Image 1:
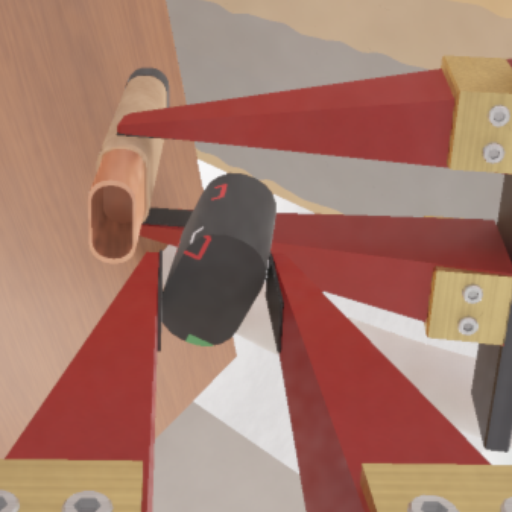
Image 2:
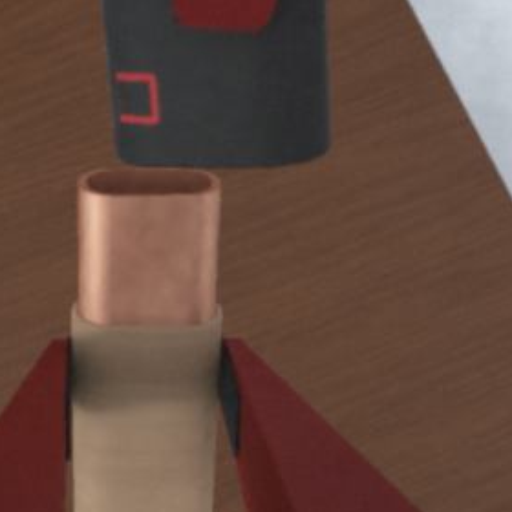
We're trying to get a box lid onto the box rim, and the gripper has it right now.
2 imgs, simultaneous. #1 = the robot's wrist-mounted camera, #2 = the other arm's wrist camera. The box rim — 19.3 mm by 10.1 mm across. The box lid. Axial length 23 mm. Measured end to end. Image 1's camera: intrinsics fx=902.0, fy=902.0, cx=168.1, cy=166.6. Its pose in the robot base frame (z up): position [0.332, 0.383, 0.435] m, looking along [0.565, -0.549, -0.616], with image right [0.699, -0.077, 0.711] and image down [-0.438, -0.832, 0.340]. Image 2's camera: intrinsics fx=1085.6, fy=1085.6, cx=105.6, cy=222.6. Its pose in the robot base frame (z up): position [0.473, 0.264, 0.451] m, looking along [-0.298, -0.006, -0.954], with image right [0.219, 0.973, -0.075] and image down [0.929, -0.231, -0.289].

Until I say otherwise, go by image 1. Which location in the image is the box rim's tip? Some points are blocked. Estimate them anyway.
[112, 222]
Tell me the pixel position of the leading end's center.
[227, 225]
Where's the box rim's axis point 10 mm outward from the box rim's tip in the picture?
[106, 243]
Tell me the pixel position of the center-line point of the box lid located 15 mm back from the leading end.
[217, 266]
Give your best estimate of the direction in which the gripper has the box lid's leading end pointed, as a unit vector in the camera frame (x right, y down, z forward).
[0.18, -0.44, 0.88]
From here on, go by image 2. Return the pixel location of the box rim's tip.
[149, 181]
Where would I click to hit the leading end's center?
[221, 151]
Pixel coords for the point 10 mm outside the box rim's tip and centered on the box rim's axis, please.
[150, 111]
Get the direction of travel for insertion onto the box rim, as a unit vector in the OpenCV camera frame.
[0.00, 0.92, 0.40]
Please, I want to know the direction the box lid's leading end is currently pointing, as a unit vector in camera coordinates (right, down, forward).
[0.09, 0.95, 0.29]
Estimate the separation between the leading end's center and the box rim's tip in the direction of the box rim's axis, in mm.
13
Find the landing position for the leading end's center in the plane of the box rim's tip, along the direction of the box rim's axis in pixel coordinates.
[216, 259]
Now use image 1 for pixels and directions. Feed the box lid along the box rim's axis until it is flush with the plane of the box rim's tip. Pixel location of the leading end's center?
[228, 198]
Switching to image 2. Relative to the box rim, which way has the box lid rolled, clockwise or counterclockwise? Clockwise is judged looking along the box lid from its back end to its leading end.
clockwise
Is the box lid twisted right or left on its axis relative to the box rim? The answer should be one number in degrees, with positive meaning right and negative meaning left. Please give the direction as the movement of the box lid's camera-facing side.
-23
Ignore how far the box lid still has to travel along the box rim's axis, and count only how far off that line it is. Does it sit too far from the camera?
No.
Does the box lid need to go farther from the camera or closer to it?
Farther from the camera, by 24 mm.
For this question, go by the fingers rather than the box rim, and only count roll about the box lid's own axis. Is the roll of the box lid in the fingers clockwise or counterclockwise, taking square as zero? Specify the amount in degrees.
22° clockwise
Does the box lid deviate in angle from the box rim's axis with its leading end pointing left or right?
right
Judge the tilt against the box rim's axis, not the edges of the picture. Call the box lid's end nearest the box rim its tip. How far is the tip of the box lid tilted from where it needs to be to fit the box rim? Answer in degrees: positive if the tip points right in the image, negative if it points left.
+6°
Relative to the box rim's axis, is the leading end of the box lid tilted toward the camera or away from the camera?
toward
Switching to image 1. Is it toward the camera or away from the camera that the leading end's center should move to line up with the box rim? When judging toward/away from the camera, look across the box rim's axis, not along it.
away
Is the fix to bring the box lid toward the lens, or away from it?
Away from the lens, 10 mm.
